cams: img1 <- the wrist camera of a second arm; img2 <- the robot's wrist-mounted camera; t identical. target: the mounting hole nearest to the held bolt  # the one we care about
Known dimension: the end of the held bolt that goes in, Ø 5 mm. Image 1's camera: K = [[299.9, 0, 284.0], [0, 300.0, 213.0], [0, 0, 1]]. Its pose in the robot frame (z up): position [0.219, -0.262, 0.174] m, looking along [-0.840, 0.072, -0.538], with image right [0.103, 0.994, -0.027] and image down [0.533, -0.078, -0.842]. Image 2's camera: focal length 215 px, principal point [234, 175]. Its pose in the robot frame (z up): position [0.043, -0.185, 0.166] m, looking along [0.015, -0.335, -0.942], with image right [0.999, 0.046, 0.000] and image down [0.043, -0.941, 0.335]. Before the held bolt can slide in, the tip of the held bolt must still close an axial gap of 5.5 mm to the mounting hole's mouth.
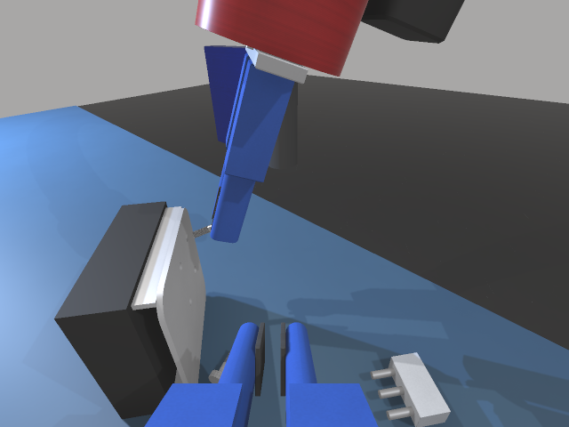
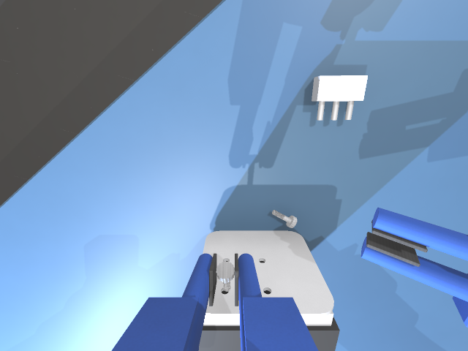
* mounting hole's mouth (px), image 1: [186, 237]
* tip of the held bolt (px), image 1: [193, 235]
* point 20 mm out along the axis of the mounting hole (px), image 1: [215, 234]
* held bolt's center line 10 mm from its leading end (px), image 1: [206, 229]
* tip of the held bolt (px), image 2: [227, 288]
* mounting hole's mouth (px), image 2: [224, 290]
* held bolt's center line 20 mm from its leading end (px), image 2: [225, 273]
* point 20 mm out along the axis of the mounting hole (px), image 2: [224, 268]
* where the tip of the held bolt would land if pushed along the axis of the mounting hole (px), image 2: [227, 294]
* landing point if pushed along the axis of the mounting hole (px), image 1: [185, 235]
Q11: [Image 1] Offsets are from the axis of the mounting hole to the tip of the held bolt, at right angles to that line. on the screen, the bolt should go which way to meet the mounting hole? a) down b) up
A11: a
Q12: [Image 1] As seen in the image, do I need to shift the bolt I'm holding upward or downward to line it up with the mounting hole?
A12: downward
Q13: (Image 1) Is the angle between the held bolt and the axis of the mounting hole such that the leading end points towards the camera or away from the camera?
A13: away
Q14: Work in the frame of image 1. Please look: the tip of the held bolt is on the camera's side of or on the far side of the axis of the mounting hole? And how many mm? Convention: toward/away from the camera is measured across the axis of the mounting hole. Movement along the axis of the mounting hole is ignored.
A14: camera's side, 3.1 mm
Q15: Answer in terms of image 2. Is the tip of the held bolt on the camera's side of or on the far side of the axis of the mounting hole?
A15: camera's side
